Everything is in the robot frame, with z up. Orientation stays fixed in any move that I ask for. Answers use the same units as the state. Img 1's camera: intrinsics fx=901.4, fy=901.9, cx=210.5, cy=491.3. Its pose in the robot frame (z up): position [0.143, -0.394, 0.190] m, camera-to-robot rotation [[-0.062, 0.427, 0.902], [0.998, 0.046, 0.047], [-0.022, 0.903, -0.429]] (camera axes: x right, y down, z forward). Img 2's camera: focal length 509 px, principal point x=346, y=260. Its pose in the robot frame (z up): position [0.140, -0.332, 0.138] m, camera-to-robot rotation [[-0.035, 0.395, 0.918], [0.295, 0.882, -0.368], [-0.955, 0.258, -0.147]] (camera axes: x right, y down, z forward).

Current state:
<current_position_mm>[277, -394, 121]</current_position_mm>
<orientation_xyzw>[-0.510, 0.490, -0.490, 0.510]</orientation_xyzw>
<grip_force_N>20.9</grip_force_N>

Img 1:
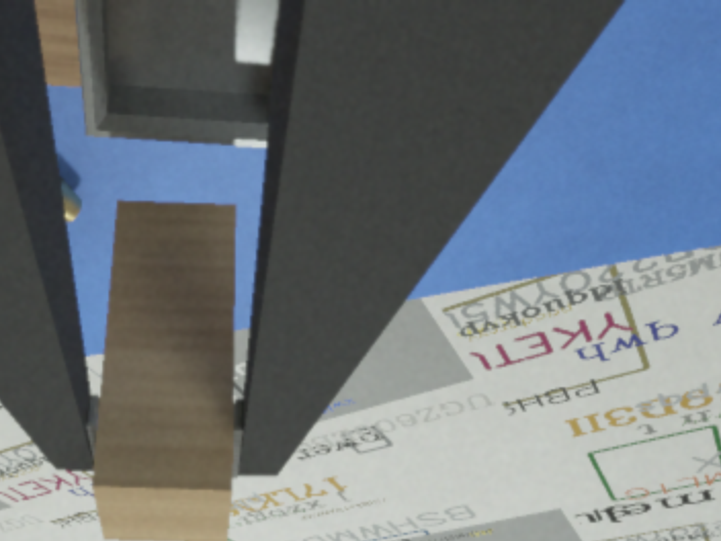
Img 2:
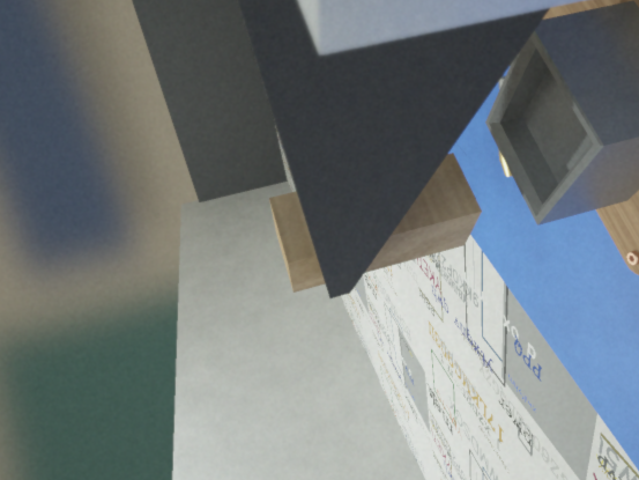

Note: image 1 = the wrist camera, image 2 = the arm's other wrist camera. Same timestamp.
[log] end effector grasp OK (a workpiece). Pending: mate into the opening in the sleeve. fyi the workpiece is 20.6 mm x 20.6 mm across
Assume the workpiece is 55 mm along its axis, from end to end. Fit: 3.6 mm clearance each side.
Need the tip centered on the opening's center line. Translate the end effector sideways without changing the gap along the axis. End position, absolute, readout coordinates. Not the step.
[247, -393, 121]
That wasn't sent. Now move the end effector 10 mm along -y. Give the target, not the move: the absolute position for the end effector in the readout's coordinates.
[277, -404, 121]
